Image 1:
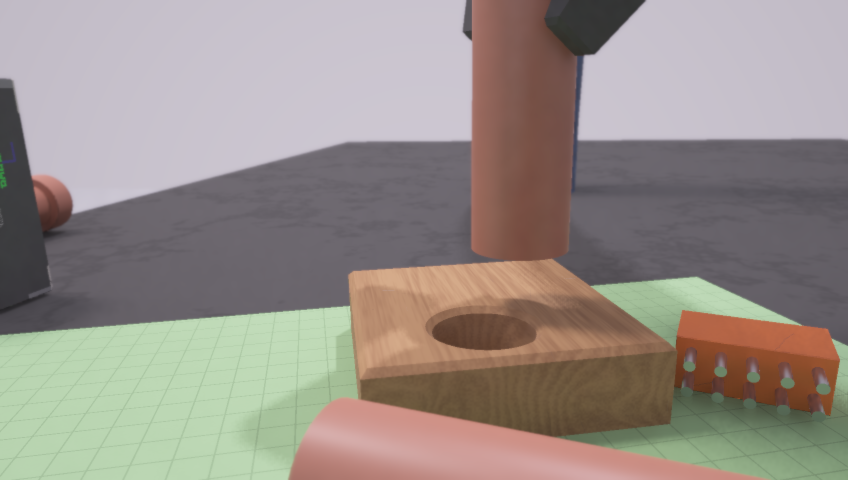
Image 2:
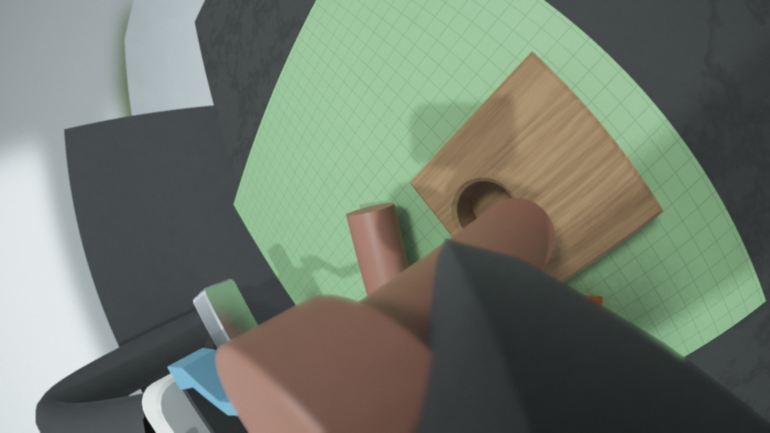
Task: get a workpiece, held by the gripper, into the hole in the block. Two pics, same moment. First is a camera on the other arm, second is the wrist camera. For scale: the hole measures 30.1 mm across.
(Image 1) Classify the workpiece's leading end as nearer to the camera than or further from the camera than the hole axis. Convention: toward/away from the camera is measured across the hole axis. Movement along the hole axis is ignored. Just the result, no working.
further

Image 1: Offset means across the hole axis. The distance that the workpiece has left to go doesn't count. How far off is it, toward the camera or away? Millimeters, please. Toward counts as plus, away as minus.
-18.1 mm

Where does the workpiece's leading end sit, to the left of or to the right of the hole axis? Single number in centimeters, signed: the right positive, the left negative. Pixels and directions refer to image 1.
1.01
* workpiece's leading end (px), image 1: x=519, y=247
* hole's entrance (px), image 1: x=483, y=325
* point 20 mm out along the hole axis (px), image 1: x=484, y=258
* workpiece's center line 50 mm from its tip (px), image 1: x=523, y=78
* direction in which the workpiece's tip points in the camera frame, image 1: [0.02, 0.97, 0.25]
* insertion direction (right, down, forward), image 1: [0.02, 0.97, 0.25]
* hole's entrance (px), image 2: x=484, y=214
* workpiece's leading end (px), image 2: x=517, y=235
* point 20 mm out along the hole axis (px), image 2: x=467, y=227
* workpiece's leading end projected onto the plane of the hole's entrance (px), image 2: x=528, y=222
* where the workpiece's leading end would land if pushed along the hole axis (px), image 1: x=518, y=305
